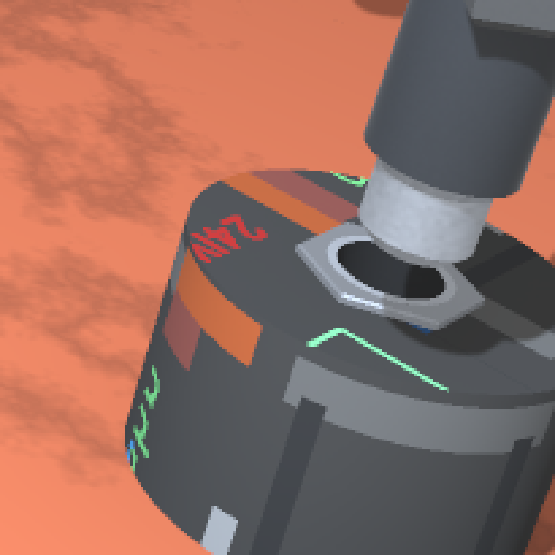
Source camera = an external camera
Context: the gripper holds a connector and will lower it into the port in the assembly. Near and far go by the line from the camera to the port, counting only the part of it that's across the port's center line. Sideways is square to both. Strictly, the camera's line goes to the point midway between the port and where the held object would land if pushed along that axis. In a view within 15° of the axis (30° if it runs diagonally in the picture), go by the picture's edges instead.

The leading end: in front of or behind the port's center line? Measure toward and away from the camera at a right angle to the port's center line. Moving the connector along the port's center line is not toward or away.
in front
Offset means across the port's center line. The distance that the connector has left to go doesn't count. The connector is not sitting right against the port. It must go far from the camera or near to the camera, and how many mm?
Far from the camera, by 31 mm.
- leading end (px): (410, 245)
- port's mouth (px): (390, 269)
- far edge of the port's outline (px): (398, 247)
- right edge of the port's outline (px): (444, 288)
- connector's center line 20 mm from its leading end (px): (455, 119)
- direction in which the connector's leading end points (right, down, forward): [-0.22, 0.91, 0.36]
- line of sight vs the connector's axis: 66.6°
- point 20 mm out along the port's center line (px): (428, 157)
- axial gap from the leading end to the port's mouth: 20 mm
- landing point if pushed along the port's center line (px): (370, 363)
